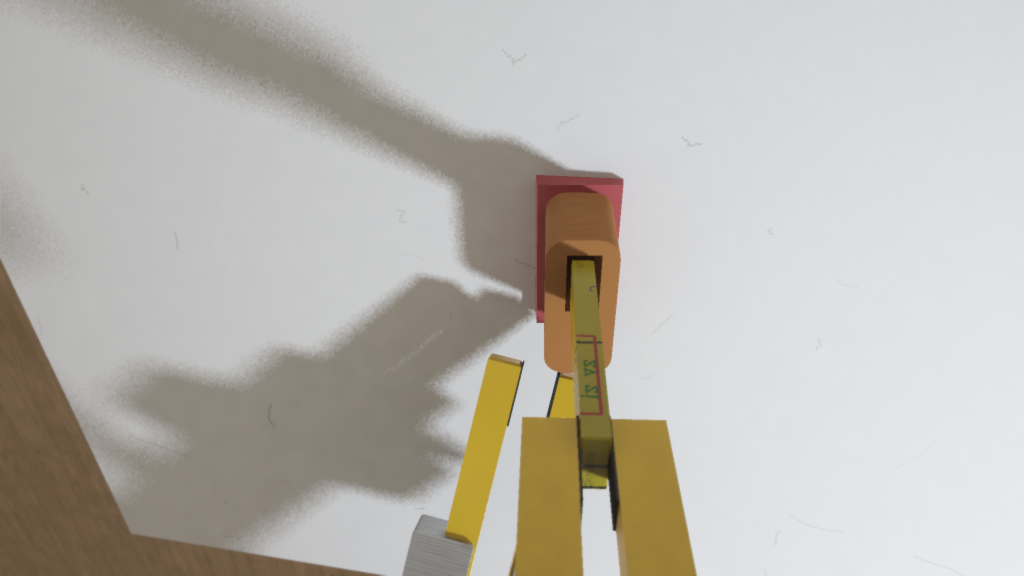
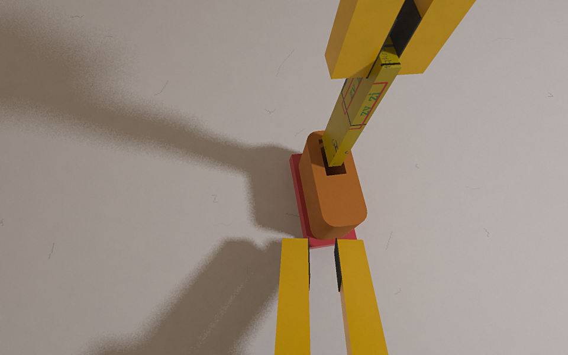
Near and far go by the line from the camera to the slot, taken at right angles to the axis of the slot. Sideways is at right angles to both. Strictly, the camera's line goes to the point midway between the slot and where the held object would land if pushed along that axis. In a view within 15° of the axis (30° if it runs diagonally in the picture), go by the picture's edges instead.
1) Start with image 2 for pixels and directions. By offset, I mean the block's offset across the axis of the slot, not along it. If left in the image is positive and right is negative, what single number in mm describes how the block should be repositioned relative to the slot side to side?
-1.6 mm
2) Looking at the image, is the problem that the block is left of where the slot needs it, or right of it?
It's left of it.
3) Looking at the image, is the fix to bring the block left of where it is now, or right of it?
The fix is to bring it right.
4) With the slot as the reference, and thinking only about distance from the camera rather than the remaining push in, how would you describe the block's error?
Further from the camera than the target
